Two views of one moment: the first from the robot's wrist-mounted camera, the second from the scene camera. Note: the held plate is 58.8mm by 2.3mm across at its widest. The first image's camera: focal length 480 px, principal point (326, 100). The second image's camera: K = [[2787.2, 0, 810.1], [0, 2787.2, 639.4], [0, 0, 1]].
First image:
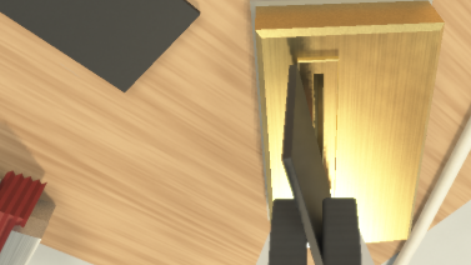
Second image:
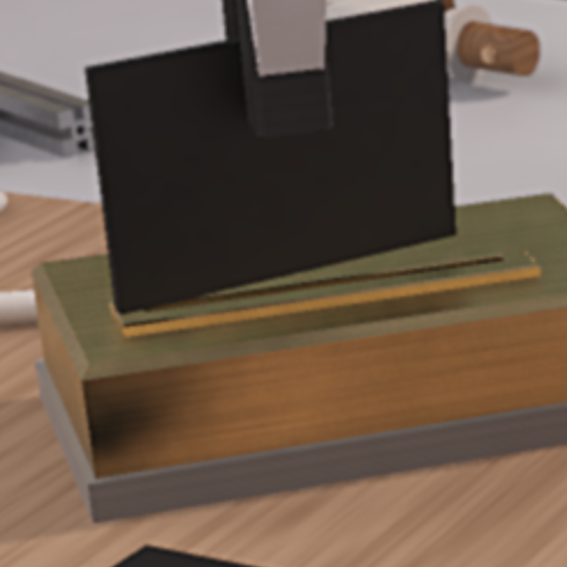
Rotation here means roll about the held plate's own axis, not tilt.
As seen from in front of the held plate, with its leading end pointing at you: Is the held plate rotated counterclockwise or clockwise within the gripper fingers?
clockwise
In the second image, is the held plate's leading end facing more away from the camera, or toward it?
away
